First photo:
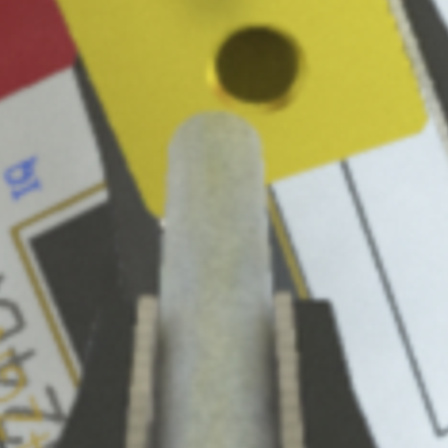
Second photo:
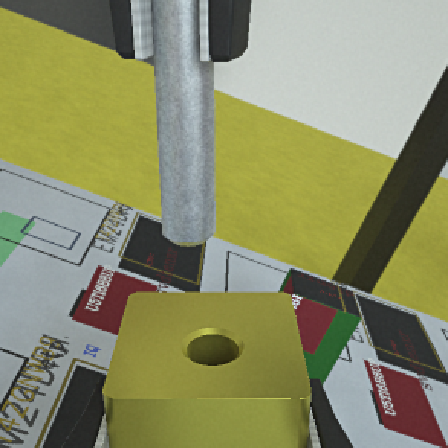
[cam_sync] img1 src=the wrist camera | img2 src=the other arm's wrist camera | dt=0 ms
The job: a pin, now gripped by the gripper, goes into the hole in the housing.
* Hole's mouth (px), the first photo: (256, 69)
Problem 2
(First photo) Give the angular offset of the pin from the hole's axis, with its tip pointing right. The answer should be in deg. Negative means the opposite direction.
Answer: -0.3
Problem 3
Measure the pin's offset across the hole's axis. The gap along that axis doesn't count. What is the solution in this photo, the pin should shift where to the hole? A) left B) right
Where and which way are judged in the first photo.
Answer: B
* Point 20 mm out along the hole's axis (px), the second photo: (210, 254)
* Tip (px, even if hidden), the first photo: (215, 146)
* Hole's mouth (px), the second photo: (212, 345)
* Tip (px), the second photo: (188, 238)
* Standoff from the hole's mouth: 22 mm
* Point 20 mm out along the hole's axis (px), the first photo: (261, 149)
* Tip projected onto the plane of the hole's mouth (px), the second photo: (192, 336)
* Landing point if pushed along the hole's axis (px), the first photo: (216, 58)
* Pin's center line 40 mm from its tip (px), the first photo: (216, 391)
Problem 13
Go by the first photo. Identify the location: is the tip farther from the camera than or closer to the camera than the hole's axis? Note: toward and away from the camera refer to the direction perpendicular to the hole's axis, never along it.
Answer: Closer
